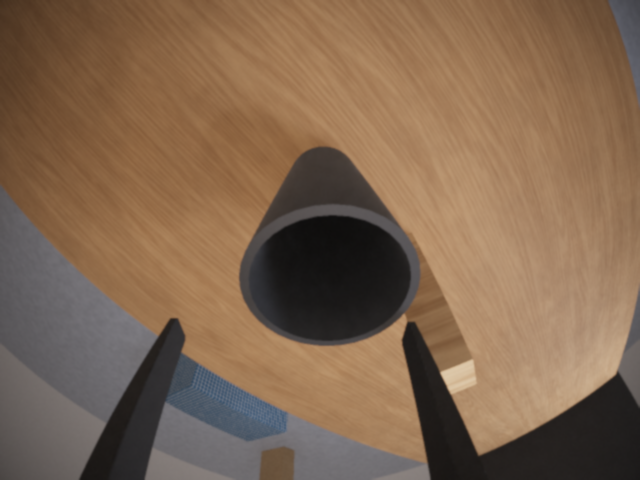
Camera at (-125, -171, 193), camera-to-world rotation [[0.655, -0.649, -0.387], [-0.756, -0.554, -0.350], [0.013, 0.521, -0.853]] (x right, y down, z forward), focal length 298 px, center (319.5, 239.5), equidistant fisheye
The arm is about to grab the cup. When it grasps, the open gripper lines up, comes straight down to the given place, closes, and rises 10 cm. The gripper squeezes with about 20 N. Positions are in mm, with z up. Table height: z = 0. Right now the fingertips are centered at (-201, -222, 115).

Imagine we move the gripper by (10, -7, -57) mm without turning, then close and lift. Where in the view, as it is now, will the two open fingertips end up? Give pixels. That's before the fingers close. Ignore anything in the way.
(234, 247) and (401, 247)

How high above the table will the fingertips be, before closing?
58 mm

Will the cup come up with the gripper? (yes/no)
yes

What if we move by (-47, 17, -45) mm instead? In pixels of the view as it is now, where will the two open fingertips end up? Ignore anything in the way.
(154, 295) and (301, 301)

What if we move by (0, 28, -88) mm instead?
(194, 201) and (339, 199)

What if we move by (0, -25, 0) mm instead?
(231, 354) and (436, 351)

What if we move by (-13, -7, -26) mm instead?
(200, 309) and (382, 311)
